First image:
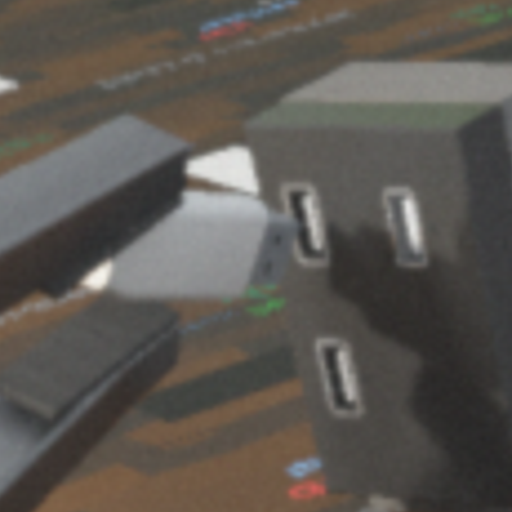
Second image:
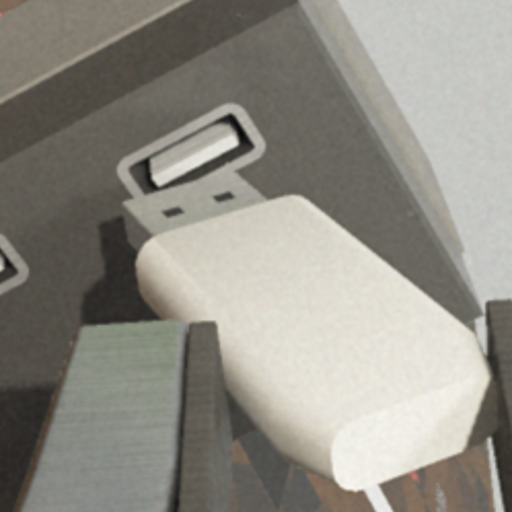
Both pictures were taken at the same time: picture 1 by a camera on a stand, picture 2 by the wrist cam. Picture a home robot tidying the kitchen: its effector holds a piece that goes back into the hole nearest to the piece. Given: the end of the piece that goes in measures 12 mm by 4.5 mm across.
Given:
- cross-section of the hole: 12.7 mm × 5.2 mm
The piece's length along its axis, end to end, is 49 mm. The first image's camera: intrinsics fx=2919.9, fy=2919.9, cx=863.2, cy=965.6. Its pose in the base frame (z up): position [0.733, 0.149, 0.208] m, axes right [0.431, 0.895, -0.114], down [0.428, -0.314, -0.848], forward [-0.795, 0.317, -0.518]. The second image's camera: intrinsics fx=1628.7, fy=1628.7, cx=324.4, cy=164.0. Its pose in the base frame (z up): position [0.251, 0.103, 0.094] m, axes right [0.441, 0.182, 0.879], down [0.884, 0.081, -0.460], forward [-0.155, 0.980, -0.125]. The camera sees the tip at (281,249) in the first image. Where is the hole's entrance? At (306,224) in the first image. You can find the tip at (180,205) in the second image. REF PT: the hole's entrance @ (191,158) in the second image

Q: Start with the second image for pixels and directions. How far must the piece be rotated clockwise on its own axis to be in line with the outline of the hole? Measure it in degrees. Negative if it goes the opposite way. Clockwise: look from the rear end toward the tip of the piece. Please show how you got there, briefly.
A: Across its tip, its midline runs from (124,222) to (235,189)
Matched to the hole, that would run from (132,242) to (228,169)
So it's rolled about 23° clockwise
So: -23

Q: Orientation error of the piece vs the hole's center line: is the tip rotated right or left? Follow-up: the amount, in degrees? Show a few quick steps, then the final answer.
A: Tip at (180,205)
30 mm back along its center line: (308,327)
If it were straight, that would be at (203,391)
The difference has a component of 112.9 px right
At about 11.93 px/mm, that's 112.9 / 11.93 = 9.5 mm
Its rear end leans asin(9.5 / 30) = 18° that way, so its tip points left
So: left, 18°

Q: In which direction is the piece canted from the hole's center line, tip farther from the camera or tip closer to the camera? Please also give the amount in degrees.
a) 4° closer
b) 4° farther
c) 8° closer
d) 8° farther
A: d

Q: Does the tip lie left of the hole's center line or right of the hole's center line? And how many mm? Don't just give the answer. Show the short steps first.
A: Tip at (180,205), hole at (191,158)
Gap along the axis ≈ 8.1 mm
Pushed straight in, it lands at (175,164)
Its miss has a component of 16.4 px left
Scale that way ≈ 9.67 px/mm
Offset = 16.4 / 9.67 = 1.7 mm
So: left, 1.7 mm
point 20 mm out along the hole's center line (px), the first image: (241,262)
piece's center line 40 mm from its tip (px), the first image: (136,244)
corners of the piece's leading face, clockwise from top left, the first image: (282,212), (302,223), (280,286), (261,275)
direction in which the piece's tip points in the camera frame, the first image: [0.42, -0.20, 0.89]
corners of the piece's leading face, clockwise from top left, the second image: (120,201), (232,168), (238,209), (127,242)
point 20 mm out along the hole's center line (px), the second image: (206,264)
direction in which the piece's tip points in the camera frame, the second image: [-0.43, -0.32, 0.84]
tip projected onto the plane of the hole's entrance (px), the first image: (307,234)

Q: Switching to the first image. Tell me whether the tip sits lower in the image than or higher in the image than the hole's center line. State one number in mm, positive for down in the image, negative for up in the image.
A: +1.6

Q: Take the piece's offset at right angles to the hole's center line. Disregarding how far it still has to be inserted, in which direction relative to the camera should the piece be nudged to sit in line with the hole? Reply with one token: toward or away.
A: toward

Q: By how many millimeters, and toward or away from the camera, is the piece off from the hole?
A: 0.9 mm away from the camera.
